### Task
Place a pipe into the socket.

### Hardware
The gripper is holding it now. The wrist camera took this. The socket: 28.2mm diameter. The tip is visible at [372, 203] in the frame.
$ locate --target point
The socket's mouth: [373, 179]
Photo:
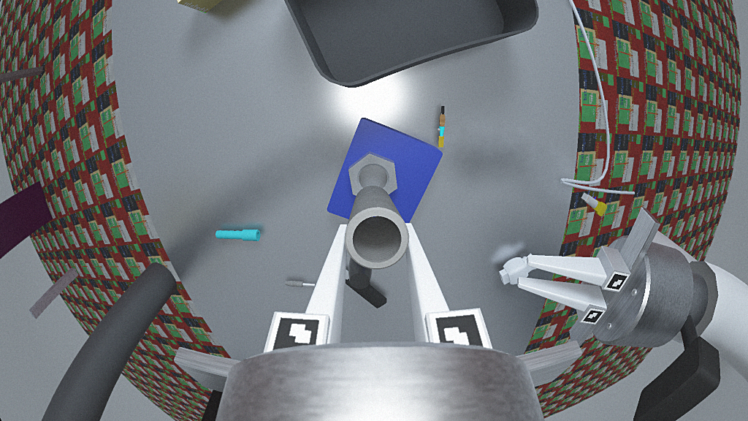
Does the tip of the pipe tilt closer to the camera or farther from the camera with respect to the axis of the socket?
farther

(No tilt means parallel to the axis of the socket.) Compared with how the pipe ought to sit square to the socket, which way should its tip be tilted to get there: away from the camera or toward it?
Toward it

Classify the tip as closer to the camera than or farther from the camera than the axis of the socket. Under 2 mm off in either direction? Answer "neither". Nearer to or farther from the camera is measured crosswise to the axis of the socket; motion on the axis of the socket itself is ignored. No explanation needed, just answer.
closer

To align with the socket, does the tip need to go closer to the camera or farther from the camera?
farther

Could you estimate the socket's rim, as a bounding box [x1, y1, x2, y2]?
[358, 165, 387, 192]

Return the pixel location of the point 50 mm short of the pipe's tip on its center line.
[374, 218]

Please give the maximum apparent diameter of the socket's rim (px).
29 px

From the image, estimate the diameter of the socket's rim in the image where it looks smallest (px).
27 px

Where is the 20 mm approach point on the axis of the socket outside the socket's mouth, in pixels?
[373, 186]

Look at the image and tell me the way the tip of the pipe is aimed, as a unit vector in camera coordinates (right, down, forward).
[-0.03, -0.19, 0.98]

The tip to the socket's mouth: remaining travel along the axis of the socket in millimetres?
Can't tell exactly from this far: probably 51 to 78 mm. A closer look would help.

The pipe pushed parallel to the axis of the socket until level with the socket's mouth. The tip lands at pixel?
[372, 176]
